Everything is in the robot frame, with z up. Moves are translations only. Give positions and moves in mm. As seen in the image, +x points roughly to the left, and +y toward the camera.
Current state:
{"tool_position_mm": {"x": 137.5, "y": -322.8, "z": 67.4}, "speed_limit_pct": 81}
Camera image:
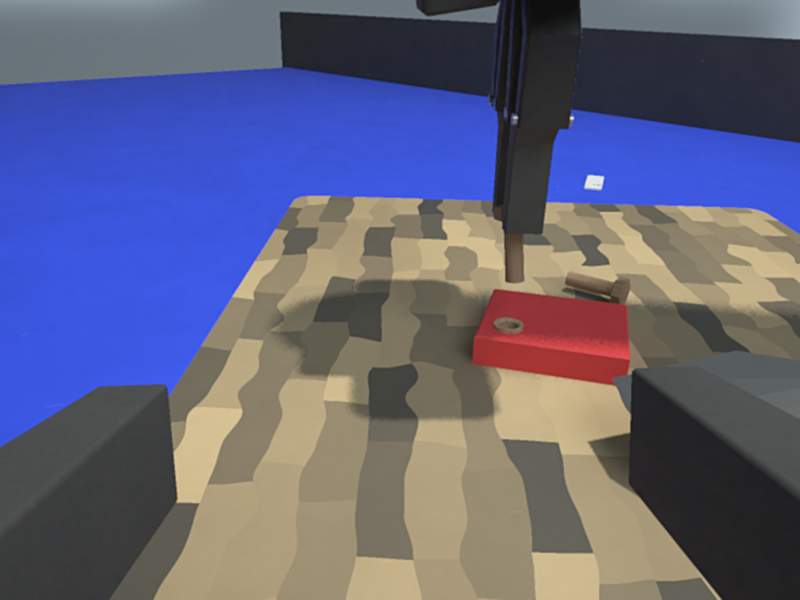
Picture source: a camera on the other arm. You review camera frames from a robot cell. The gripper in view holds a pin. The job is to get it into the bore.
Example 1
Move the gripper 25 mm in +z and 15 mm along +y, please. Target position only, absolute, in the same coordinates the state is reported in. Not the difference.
{"x": 137.5, "y": -307.8, "z": 92.4}

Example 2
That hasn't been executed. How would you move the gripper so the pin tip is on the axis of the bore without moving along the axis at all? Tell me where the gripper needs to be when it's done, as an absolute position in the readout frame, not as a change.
{"x": 138.5, "y": -322.7, "z": 67.4}
